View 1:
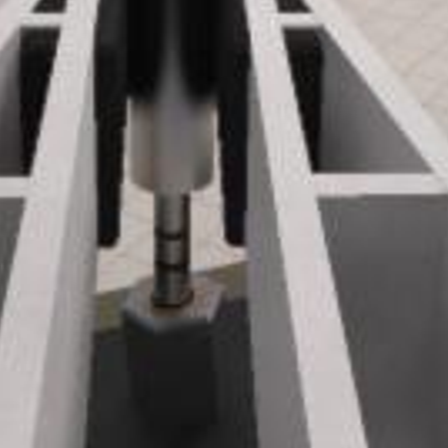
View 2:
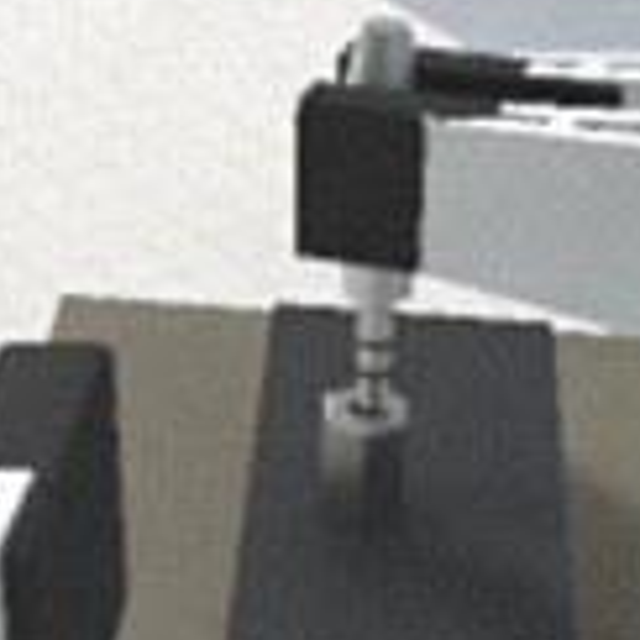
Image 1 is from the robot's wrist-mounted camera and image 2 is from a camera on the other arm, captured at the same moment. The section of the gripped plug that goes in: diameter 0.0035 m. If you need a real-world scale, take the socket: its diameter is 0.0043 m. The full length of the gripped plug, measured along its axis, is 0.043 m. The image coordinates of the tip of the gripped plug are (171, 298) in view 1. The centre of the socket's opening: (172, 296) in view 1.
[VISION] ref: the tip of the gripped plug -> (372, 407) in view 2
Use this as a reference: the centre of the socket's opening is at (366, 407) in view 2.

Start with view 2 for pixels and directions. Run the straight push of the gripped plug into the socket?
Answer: No. Swing the gripped plug's top 5 degrees to the near side, pivoting on its tip. Shift the gripped plug 0.0007 m left. Then slide it straight in.

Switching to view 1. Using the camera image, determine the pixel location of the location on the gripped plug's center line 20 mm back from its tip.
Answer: (171, 116)

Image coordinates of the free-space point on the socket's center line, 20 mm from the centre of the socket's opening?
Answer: (154, 120)

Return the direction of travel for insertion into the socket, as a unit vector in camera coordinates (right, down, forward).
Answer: [0.06, 0.90, 0.44]

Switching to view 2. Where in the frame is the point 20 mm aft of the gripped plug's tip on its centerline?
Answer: (379, 238)

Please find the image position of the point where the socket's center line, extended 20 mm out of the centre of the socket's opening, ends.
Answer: (377, 247)

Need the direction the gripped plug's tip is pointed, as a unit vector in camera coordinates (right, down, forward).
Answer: [-0.07, 0.88, 0.47]

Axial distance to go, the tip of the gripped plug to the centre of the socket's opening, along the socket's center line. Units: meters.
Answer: 0.0003 m

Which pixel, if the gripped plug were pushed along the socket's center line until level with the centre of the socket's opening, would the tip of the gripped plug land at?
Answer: (372, 409)

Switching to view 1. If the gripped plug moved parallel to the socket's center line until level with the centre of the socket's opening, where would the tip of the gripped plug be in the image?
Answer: (172, 301)
